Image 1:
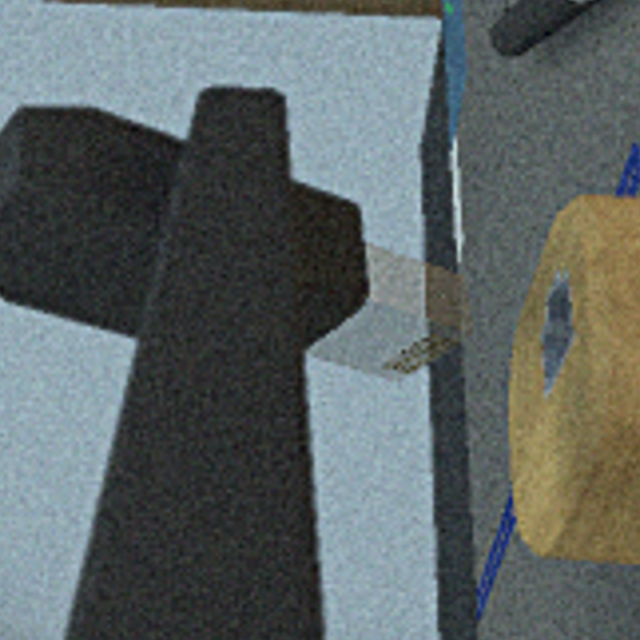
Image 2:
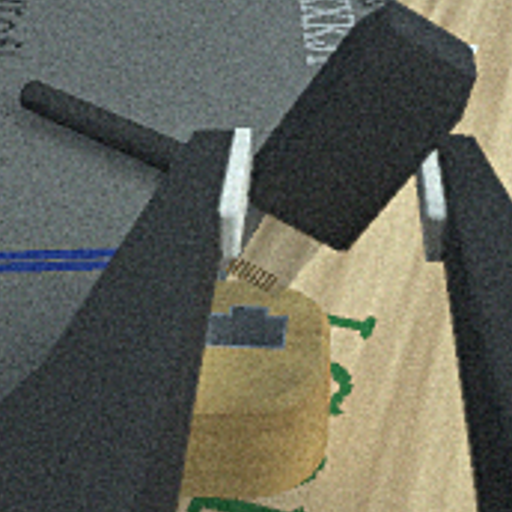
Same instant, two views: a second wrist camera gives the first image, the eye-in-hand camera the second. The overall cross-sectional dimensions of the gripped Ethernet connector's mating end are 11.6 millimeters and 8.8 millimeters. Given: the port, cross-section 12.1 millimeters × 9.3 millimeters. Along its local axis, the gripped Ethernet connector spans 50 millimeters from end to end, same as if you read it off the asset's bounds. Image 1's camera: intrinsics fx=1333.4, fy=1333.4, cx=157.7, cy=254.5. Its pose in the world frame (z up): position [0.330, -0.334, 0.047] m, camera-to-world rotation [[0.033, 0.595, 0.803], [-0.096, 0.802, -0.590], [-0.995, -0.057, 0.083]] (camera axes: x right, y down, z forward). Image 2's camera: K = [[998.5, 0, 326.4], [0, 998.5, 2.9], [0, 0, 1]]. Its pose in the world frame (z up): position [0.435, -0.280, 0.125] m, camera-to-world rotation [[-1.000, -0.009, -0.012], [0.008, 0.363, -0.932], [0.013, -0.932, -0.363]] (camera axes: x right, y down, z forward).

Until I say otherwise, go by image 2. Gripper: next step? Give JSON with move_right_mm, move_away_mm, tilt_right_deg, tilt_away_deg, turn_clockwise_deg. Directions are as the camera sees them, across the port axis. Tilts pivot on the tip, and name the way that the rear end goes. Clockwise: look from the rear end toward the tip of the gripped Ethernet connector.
{"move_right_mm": -0.4, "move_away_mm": 0.7, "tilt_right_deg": -31, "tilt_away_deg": 10, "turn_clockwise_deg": 1}

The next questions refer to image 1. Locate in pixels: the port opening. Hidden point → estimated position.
(557, 336)

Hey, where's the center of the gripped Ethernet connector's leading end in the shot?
(433, 331)

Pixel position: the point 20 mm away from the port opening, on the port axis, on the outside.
(358, 323)

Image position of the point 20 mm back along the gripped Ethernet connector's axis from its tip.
(270, 278)

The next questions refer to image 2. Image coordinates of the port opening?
(245, 330)

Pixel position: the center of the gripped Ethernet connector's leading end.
(246, 268)

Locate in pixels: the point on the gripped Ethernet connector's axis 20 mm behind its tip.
(316, 182)

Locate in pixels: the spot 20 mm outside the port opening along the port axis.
(243, 224)

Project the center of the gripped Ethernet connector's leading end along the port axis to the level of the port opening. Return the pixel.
(248, 333)

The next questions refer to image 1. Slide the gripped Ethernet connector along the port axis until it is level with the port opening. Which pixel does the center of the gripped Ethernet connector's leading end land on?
(558, 339)
